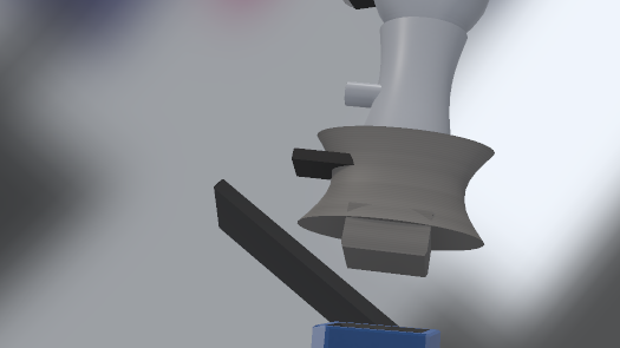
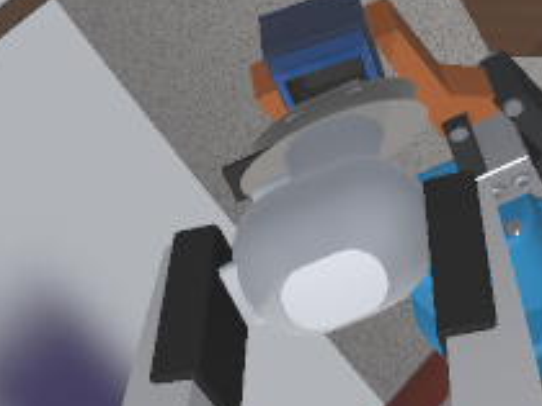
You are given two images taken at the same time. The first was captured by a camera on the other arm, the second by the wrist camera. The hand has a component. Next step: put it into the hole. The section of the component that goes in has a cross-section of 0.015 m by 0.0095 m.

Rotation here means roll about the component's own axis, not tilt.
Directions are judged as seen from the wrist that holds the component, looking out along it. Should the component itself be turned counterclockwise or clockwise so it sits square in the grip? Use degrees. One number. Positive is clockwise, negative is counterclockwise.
+9
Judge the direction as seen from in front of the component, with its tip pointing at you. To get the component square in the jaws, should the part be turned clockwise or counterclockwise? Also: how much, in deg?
counterclockwise, 9°
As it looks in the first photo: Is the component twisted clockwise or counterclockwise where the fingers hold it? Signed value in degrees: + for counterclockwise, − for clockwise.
-9
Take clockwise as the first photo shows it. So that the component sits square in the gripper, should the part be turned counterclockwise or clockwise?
counterclockwise
